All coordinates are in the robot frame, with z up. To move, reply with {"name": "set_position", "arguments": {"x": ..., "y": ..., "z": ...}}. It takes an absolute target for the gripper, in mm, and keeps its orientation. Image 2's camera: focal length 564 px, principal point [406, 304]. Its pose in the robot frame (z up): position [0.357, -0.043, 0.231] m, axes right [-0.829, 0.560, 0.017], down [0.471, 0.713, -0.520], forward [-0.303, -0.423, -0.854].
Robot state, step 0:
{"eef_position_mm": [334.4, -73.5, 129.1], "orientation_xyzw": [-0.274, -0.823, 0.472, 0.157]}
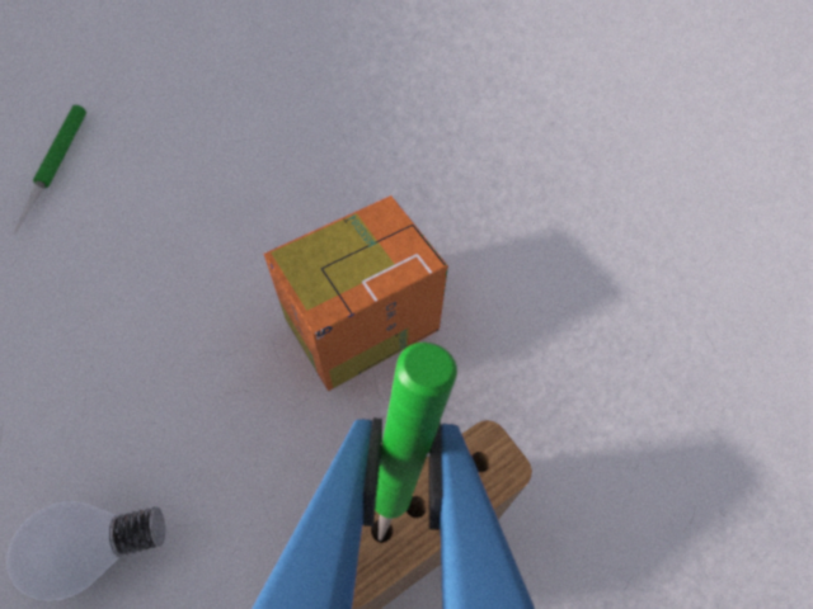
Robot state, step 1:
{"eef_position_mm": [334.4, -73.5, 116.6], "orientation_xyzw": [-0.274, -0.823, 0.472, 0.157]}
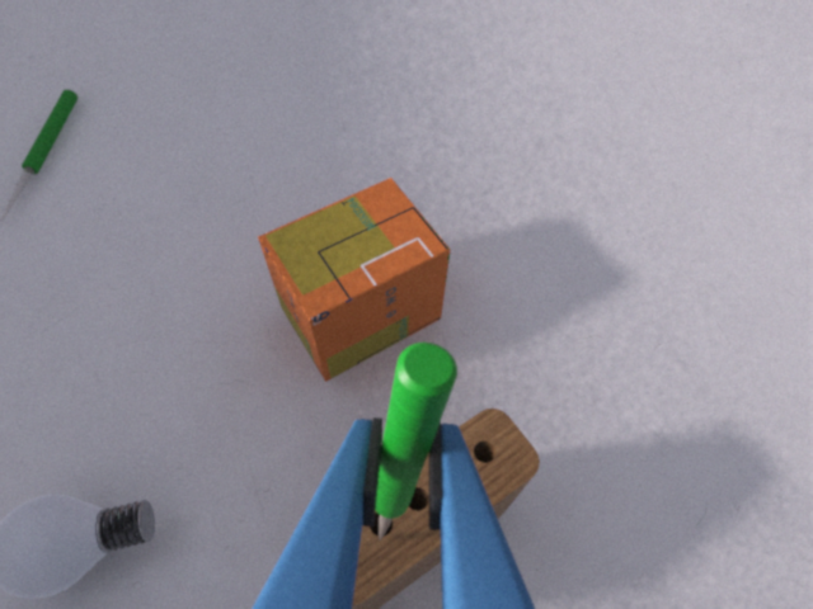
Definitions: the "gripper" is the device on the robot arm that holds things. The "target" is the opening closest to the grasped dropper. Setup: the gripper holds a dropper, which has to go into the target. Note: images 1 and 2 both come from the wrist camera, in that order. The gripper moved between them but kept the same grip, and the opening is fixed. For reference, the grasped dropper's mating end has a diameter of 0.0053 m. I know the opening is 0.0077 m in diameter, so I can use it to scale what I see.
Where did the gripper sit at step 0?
[334.4, -73.5, 129.1]
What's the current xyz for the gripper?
[334.4, -73.5, 116.6]
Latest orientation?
[-0.274, -0.823, 0.472, 0.157]
